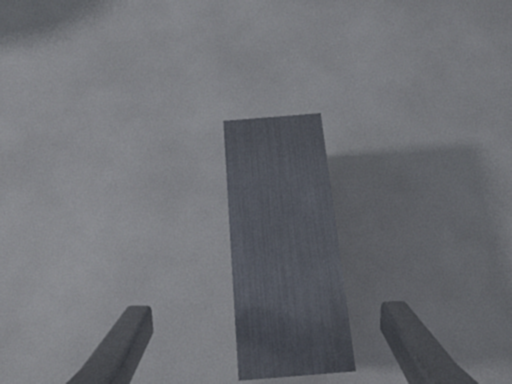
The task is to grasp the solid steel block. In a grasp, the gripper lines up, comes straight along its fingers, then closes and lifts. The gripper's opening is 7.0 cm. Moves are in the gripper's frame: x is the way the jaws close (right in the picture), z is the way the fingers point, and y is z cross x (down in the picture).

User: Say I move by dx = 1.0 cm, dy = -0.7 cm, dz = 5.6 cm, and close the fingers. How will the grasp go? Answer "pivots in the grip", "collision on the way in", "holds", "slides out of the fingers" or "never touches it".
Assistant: holds

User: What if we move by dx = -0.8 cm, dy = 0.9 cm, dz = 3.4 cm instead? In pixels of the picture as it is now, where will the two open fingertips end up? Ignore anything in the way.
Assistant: [155, 297] and [334, 294]
